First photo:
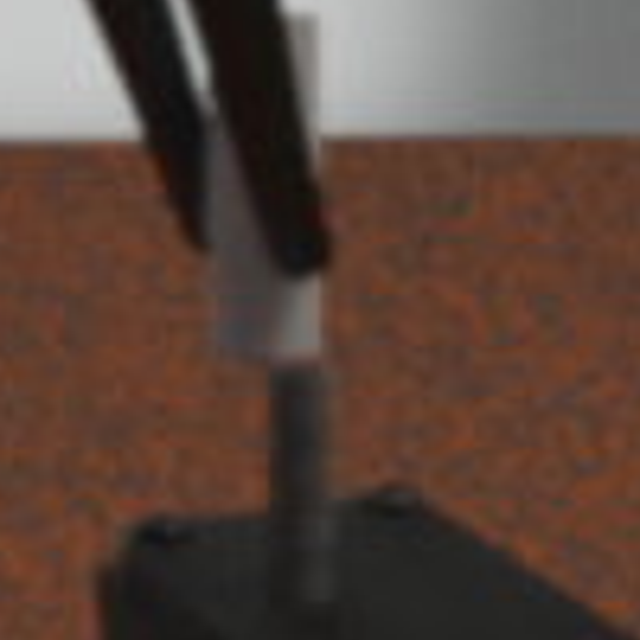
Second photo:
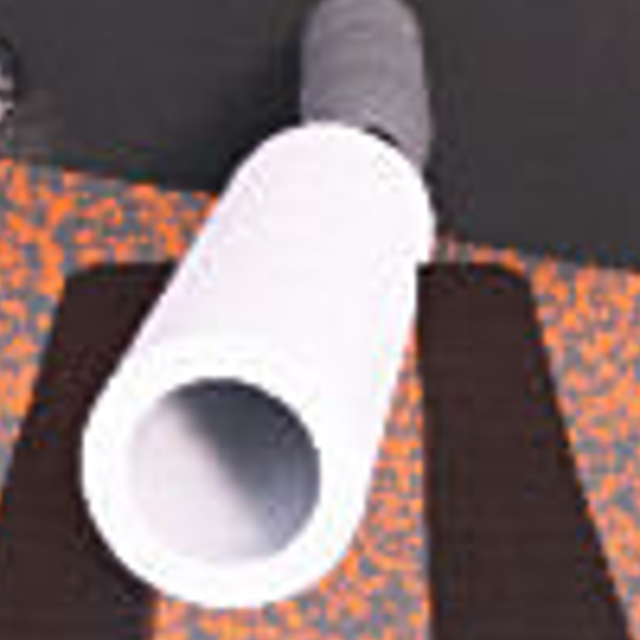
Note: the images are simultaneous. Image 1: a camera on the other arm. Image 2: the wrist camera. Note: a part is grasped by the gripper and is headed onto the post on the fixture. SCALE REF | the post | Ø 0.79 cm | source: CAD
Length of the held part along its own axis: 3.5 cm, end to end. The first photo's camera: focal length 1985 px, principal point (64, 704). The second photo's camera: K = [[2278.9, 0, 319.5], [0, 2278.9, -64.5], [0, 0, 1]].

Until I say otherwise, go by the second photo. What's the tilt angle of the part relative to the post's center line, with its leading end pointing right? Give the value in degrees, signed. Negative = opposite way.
6.8
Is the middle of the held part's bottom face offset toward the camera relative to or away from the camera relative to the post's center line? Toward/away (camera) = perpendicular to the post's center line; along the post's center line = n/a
away
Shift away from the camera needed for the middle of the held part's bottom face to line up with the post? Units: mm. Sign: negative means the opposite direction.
-3
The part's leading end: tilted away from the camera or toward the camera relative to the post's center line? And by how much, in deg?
away, 2.7°
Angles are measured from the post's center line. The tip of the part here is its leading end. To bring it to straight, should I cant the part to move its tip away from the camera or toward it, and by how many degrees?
Tip toward the camera, 2.7°
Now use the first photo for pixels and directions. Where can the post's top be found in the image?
(301, 371)
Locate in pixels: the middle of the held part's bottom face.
(266, 355)
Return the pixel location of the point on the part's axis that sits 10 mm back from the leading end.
(265, 261)
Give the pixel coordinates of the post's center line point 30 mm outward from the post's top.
(307, 83)
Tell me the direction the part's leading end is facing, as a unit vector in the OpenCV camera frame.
[0.04, 0.96, 0.28]
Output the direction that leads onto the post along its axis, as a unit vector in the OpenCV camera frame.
[0.03, 0.91, 0.40]
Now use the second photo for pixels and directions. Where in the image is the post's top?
(367, 161)
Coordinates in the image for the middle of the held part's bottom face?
(328, 225)
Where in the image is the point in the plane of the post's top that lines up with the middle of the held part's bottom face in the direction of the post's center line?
(328, 215)
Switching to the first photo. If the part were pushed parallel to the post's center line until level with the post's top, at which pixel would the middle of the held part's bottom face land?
(266, 370)
